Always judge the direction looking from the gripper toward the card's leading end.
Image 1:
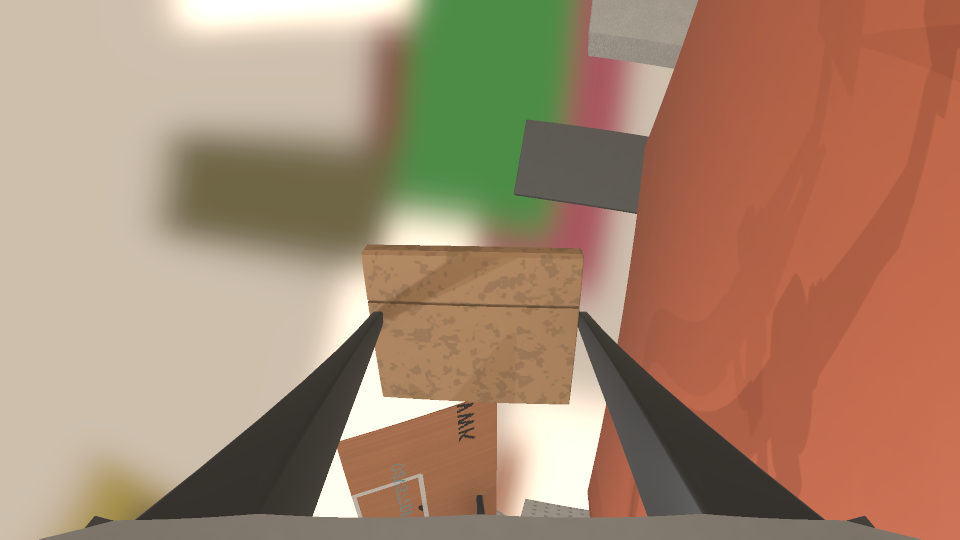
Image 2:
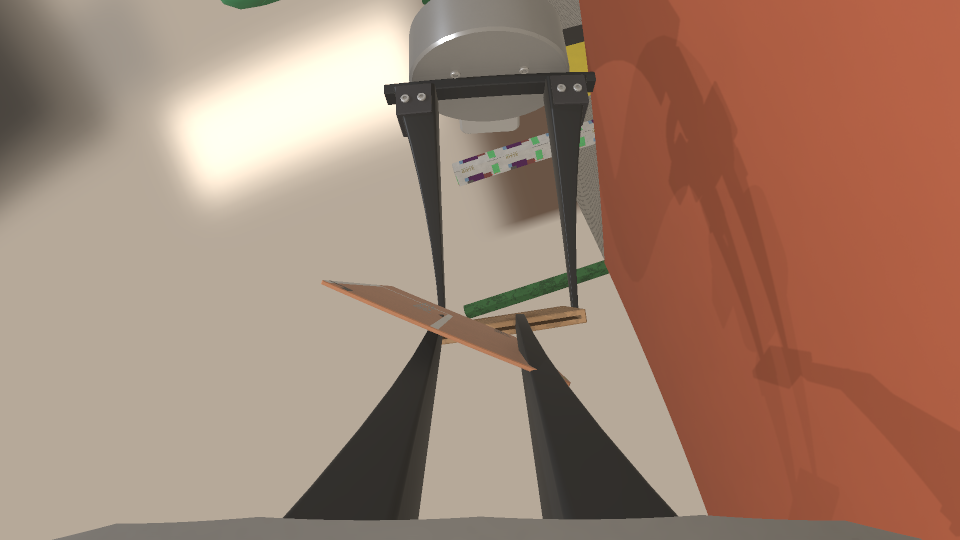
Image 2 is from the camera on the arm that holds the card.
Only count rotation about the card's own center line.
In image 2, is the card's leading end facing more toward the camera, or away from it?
away
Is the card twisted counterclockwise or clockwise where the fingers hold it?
clockwise
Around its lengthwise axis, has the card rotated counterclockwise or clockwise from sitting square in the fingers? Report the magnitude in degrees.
23° clockwise
